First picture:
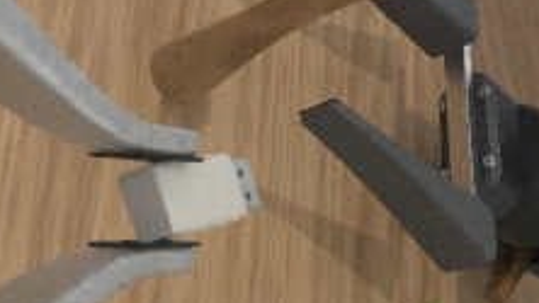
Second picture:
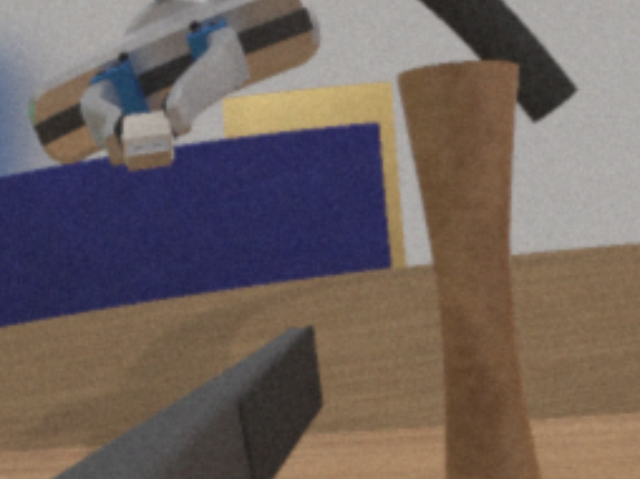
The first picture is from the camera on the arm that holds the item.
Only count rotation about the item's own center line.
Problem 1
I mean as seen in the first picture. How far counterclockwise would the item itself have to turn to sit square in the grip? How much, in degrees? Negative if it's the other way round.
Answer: -18
